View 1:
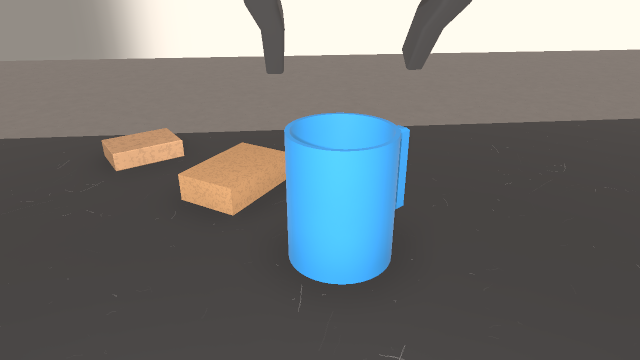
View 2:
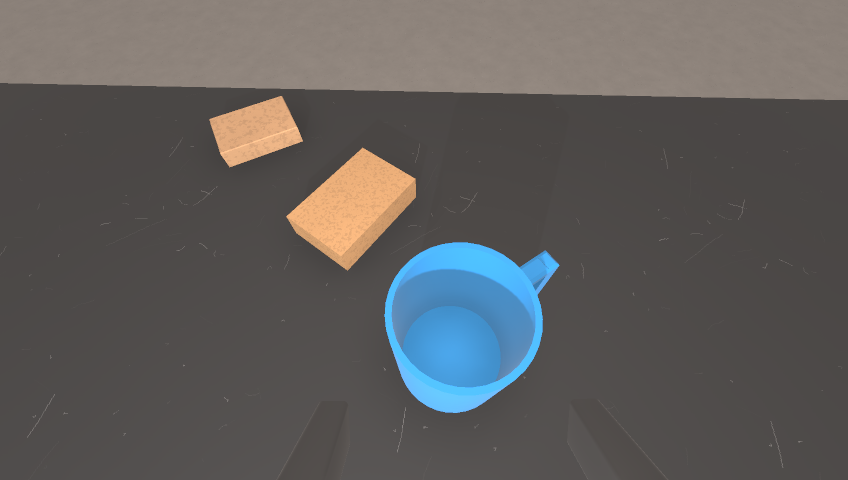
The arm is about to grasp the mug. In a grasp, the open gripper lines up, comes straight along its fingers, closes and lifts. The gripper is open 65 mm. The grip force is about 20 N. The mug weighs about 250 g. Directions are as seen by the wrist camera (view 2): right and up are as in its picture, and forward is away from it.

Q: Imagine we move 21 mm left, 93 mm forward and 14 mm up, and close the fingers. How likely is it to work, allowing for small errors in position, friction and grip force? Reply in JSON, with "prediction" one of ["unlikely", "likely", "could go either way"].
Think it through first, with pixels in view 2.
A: Open fingertips: [346, 313] and [463, 312]
Their height above the table: 85 mm
Way in: clear.
The fingers overlap it by 27 mm from their tips.
Width at the pads: 7 mm
Once gripped, the pads press on it about 10° from head-on.
Weight: about 250 g
Center of mass: [462, 334]
The pads can hold that.
Answer: {"prediction": "likely"}
